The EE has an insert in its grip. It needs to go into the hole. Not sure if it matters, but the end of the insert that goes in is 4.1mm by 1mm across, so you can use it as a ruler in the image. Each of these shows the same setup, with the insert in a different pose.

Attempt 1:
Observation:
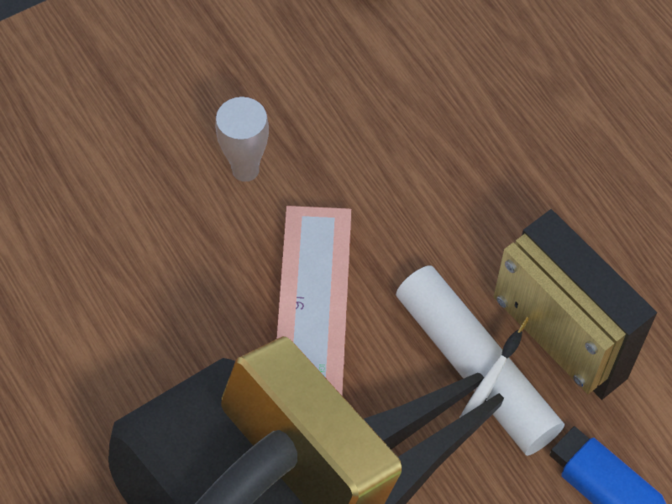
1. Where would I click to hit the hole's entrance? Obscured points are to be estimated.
x=516, y=304
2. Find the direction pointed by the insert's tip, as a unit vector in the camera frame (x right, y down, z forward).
[0.53, -0.81, 0.24]

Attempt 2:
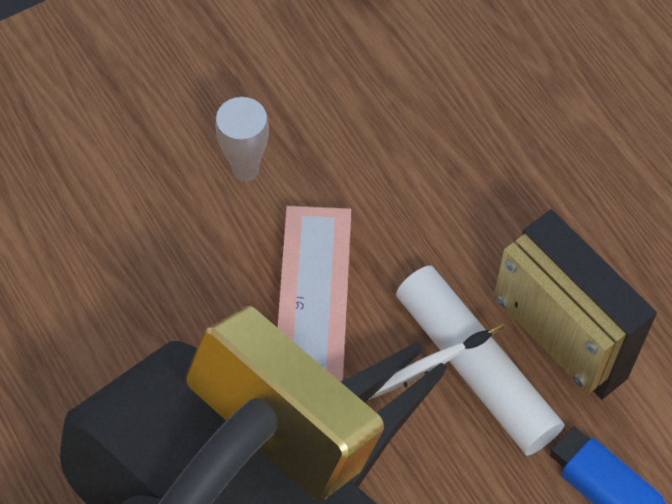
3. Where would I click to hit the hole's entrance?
x=516, y=304
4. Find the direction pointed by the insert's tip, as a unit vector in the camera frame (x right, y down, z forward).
[0.88, -0.42, 0.24]

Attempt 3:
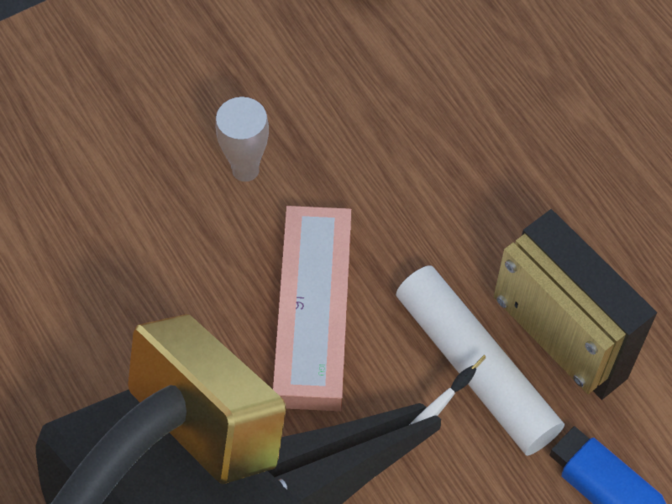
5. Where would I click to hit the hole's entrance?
x=516, y=304
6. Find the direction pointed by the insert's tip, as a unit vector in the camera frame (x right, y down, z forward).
[0.70, -0.70, 0.15]

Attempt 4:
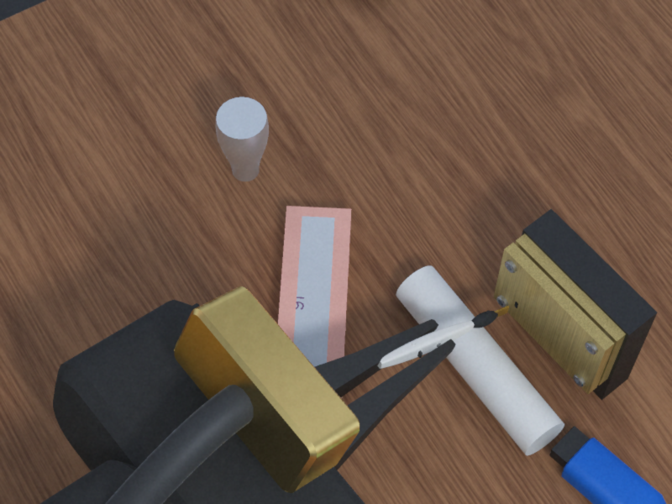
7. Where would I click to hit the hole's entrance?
x=516, y=304
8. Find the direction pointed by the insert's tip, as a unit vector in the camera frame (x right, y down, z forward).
[0.81, -0.30, 0.51]

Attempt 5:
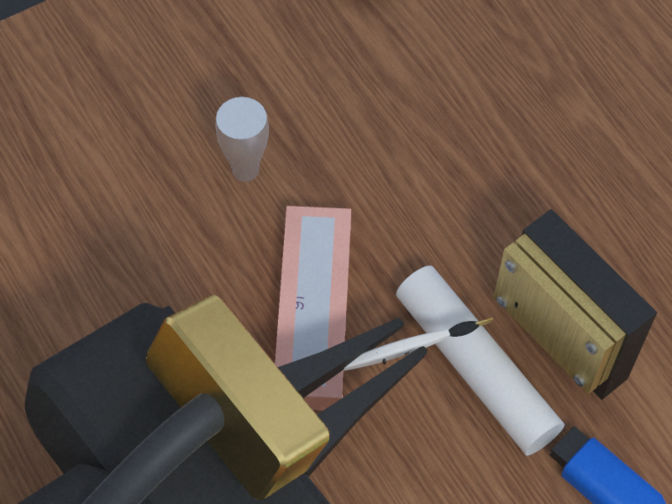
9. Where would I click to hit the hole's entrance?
x=516, y=304
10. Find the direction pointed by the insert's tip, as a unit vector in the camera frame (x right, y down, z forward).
[0.94, -0.28, 0.21]

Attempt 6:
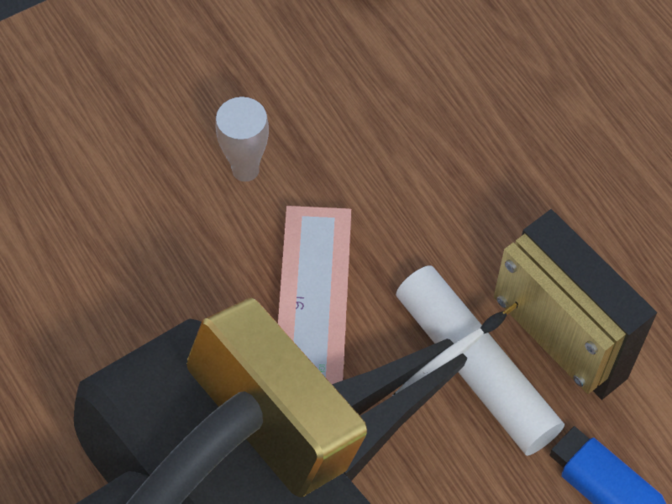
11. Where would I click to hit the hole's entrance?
x=516, y=304
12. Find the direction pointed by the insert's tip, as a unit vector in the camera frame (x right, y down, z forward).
[0.77, -0.55, 0.31]
